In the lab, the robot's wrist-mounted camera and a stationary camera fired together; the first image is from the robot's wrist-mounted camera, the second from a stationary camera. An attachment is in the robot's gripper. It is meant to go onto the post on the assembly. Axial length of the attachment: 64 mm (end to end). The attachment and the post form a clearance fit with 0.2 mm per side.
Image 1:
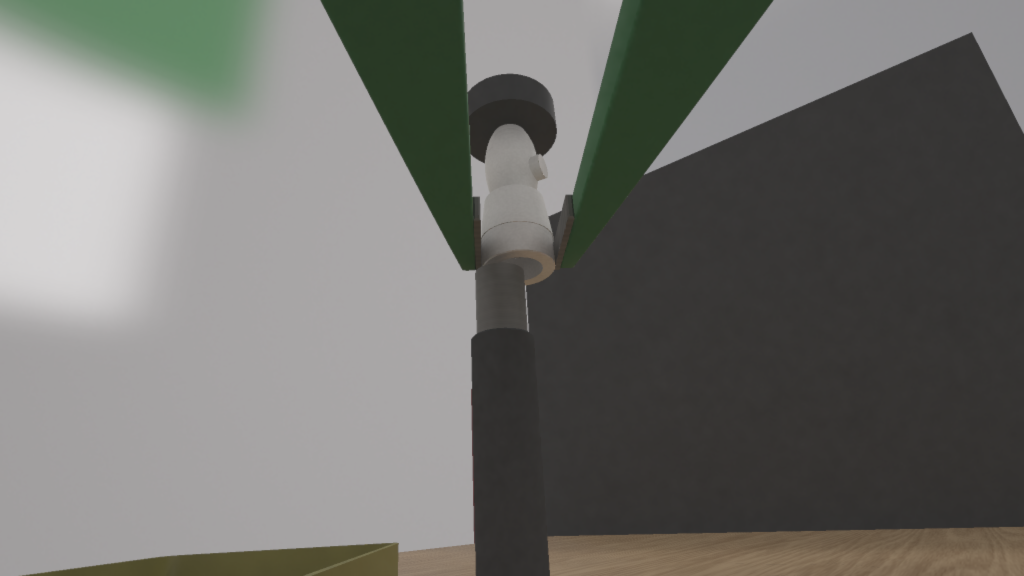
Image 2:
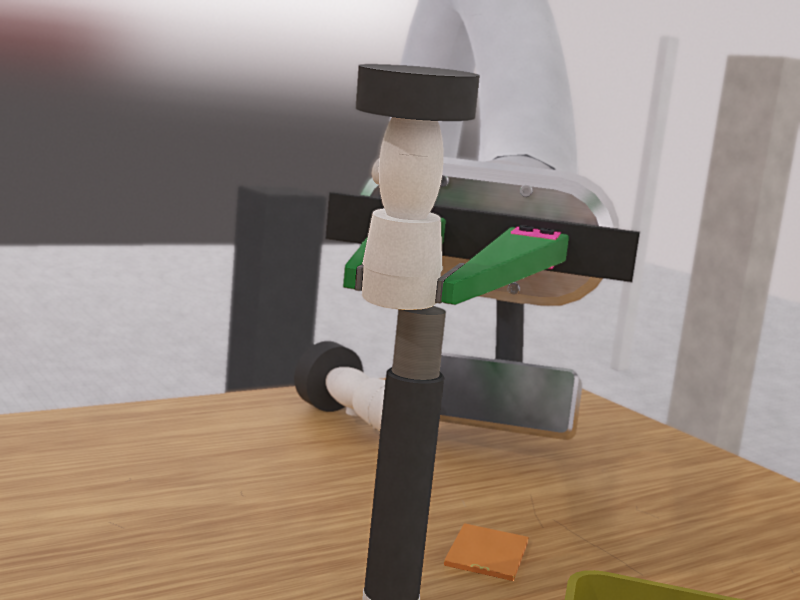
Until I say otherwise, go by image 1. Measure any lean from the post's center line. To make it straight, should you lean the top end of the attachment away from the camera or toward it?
toward
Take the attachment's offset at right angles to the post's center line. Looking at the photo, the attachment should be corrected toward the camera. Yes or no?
Yes
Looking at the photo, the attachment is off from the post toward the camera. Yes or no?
No
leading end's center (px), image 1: (518, 269)
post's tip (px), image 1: (499, 273)
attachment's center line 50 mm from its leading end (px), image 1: (509, 142)
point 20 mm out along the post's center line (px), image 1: (496, 213)
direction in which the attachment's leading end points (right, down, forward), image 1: [0.06, 0.89, -0.46]
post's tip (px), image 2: (422, 309)
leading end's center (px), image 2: (399, 298)
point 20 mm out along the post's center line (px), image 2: (429, 241)
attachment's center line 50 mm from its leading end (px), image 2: (414, 123)
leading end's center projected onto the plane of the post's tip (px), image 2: (398, 308)
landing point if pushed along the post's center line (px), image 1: (519, 278)
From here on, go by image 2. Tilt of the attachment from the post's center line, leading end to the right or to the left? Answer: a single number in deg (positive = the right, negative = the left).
0.9
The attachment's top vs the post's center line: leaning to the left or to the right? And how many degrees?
left, 0.9°
